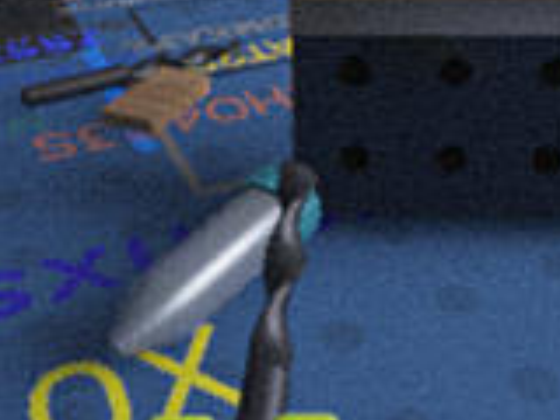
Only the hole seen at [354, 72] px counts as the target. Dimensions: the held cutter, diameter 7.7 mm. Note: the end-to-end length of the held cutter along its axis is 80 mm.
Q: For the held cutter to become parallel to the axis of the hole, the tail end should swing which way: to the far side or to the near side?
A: Near side
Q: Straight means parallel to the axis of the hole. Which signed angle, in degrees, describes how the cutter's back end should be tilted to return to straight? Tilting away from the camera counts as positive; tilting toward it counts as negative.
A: -16°
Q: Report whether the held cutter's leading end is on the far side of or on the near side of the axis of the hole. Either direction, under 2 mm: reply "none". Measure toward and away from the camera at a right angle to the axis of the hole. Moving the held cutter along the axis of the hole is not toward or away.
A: none
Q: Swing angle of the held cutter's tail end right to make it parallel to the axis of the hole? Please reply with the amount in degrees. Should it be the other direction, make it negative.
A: 4
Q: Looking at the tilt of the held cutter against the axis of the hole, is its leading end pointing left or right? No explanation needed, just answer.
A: Right
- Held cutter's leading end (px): [298, 170]
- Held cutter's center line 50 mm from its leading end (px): [262, 408]
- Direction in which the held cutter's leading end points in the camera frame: [0.11, -0.62, 0.77]
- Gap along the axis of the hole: 43.6 mm
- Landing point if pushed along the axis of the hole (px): [306, 75]
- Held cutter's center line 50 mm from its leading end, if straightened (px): [283, 347]
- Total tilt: 16°
